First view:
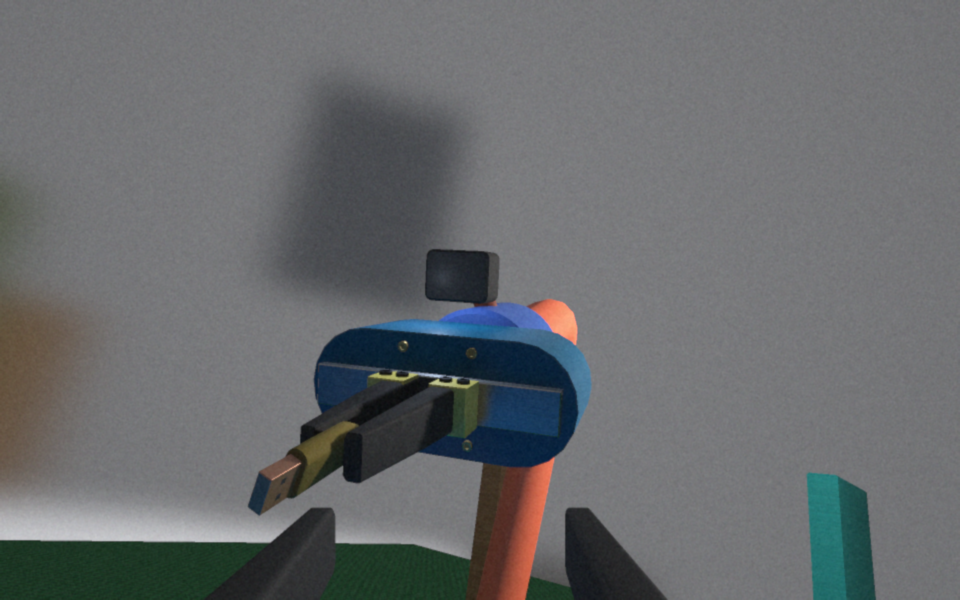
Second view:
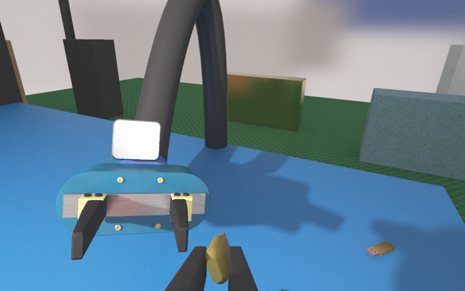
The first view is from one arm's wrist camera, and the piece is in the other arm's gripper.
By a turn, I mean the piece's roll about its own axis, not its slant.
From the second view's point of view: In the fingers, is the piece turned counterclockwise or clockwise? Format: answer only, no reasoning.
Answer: counterclockwise
